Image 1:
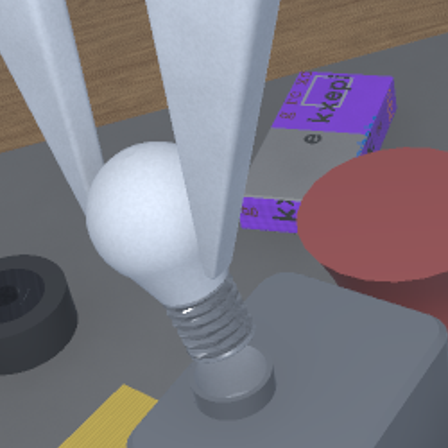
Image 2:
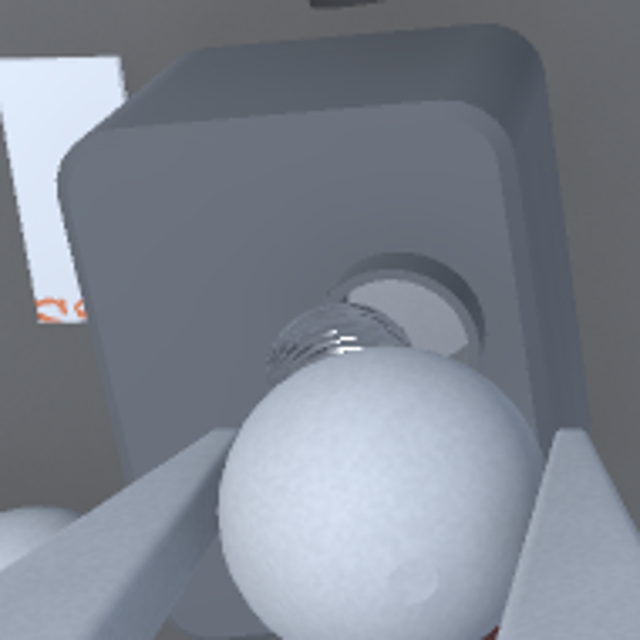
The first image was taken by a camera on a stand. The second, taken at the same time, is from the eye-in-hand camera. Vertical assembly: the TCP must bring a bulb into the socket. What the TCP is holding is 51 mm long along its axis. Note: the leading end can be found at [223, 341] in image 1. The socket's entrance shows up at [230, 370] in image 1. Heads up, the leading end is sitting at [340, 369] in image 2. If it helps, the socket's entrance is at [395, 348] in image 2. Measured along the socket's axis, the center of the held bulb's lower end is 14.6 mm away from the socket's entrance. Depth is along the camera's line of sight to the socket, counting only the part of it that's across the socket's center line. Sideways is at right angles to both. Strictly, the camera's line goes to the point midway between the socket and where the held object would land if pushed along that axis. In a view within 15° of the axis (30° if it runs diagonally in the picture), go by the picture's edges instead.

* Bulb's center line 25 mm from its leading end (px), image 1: [178, 253]
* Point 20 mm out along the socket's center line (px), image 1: [215, 310]
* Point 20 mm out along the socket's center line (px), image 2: [367, 415]
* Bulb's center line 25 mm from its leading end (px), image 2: [371, 459]
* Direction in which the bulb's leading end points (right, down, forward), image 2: [-0.34, -0.36, 0.87]
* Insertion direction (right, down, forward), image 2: [-0.04, -0.37, 0.93]
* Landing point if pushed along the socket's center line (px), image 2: [362, 323]
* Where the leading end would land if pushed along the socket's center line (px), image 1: [233, 385]

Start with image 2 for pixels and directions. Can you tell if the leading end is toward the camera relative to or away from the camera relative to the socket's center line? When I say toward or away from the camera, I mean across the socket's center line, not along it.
Toward

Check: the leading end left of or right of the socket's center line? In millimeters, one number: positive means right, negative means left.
-5

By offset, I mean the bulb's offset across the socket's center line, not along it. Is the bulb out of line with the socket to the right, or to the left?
left
